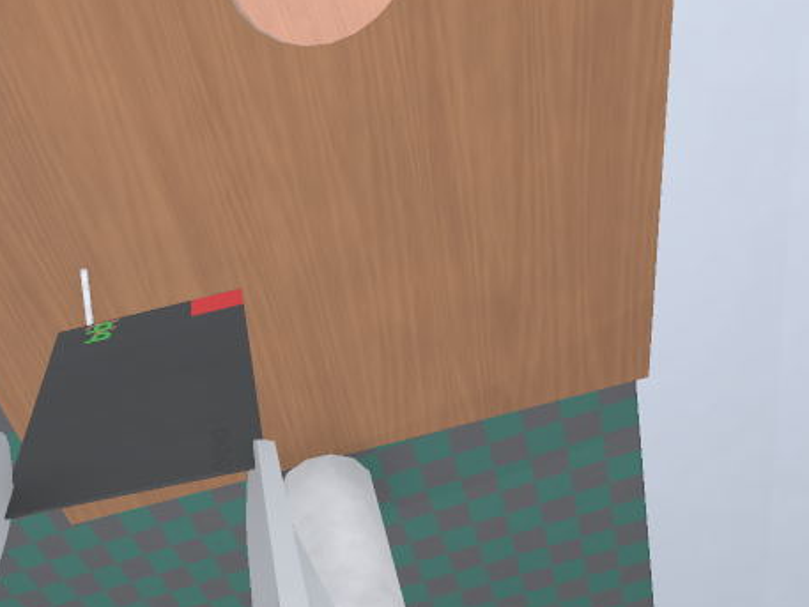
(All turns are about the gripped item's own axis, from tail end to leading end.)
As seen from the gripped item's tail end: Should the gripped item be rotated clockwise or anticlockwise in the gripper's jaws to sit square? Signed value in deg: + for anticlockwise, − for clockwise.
-16
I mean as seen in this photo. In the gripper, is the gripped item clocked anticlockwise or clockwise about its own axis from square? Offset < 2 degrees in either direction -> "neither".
anticlockwise
